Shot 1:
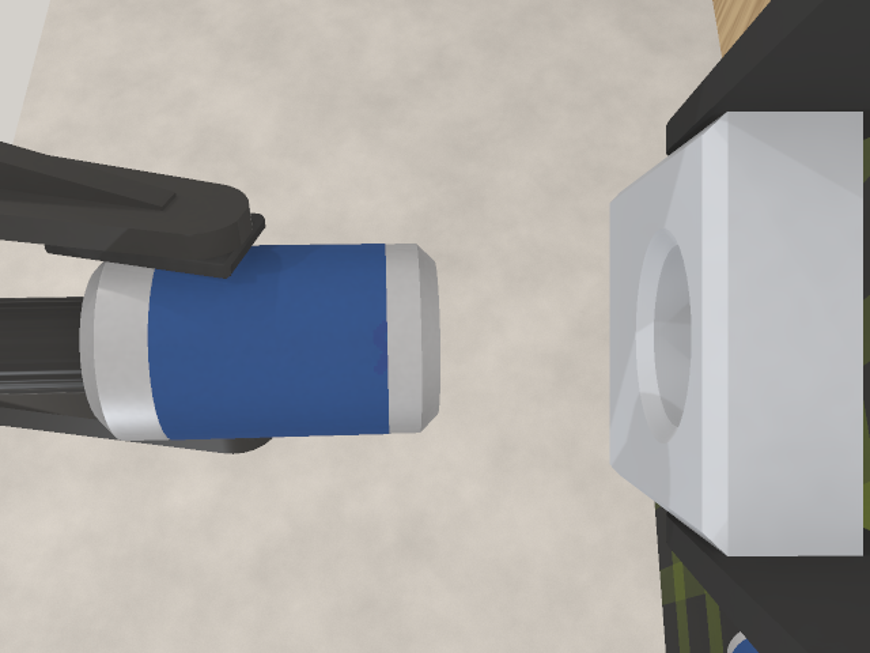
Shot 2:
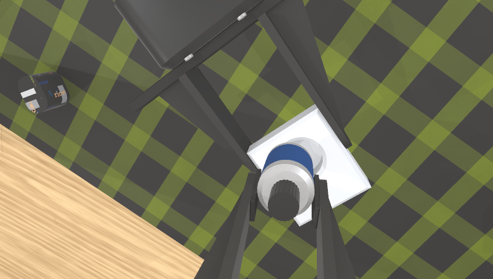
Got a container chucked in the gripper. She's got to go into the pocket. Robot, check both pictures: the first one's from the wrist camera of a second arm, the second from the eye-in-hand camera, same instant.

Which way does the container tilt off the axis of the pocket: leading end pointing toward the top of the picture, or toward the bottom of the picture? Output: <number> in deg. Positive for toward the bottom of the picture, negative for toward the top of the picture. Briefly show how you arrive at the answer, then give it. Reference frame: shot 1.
Leading end at (435, 337)
30 mm back along its center line: (162, 343)
If it were straight, that would be at (165, 337)
The difference has a component of 5.5 px toward the bottom of the picture
At about 9.08 px/mm, that's 5.5 / 9.08 = 0.6 mm
Its tail end leans asin(0.6 / 30) = 1° that way, so its leading end points toward the top of the picture
=> -1
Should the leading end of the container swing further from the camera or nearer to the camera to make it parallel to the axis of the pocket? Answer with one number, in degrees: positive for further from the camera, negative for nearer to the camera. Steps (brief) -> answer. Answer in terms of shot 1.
Leading end at (435, 337)
30 mm back along its center line: (162, 343)
If it were straight, that would be at (165, 337)
The difference has a component of 4.1 px nearer to the camera
At about 2.73 px/mm, that's 4.1 / 2.73 = 1.5 mm
Its tail end leans asin(1.5 / 30) = 3° that way, so its leading end points further from the camera
=> -3
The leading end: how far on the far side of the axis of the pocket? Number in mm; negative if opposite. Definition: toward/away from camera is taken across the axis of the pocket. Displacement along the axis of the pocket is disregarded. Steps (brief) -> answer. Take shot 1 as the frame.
Shot 1: leading end at (435, 337), pocket at (660, 335)
Shot 2: leading end at (289, 163), pocket at (301, 160)
Let g be the gap along the axis, d the offset away from shot 1's camera, and s the offset downward in shot 1
s ≈ 0.2 mm
In shot 1 it looks 24.4 mm out along the axis: 0.97 g + 0.25 d = 24.4
In shot 2 it looks 1.2 mm out along the axis: 0.34 g + 0.79 d - 0.51 s = 1.2
Solving: g = 27.8 mm, d = -10.3 mm
=> -10.3
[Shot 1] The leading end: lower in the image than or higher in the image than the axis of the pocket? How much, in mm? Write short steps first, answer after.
Leading end at (435, 337), pocket at (660, 335)
Gap along the axis ≈ 27.8 mm
Pushed straight in, it lands at (684, 337)
Its miss has a component of 1.8 px toward the bottom of the picture
Scale that way ≈ 8.48 px/mm
Offset = 1.8 / 8.48 = 0.2 mm
=> 0.2 mm lower
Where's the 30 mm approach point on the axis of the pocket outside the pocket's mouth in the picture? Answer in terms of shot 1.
(417, 335)
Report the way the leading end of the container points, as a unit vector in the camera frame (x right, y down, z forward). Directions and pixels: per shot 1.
[1.00, -0.02, 0.07]
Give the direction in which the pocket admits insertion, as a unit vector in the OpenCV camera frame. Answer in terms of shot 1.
[1.00, 0.00, 0.02]
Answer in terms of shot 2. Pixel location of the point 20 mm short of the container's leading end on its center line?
(287, 178)
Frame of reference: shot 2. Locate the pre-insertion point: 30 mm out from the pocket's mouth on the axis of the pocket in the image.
(301, 183)
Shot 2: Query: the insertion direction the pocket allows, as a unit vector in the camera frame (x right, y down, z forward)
[0.14, -0.29, 0.95]
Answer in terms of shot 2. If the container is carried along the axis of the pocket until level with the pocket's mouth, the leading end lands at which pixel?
(290, 145)
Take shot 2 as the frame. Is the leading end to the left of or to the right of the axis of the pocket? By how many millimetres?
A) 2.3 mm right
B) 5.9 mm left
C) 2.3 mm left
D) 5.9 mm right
B
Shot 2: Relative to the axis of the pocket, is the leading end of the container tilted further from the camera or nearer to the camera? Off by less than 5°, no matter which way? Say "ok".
ok
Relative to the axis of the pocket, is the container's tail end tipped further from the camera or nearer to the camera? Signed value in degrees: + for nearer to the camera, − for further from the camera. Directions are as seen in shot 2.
3
